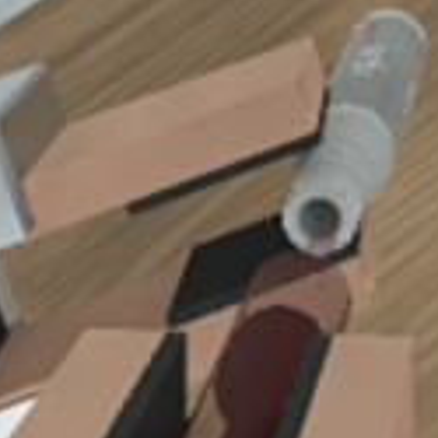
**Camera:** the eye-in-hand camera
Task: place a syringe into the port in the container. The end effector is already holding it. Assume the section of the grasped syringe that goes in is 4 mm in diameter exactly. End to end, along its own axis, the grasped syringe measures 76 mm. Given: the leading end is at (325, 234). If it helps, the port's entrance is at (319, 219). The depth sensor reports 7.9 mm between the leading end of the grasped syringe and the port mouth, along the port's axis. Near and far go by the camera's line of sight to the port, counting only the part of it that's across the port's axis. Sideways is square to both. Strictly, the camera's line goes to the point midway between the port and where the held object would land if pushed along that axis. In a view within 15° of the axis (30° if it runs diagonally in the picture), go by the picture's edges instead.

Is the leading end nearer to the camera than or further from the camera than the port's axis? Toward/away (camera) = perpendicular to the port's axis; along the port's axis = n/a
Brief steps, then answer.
Leading end at (325, 234), port at (319, 219)
Gap along the axis ≈ 7.9 mm
Pushed straight in, it lands at (336, 204)
Its miss has a component of 20.2 px nearer to the camera
Scale that way ≈ 6.55 px/mm
Offset = 20.2 / 6.55 = 3.1 mm
Final answer: Nearer
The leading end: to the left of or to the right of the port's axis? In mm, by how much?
Right, 1.6 mm
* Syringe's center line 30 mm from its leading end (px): (267, 386)
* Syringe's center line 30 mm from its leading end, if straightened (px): (267, 386)
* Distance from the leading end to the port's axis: 3.5 mm
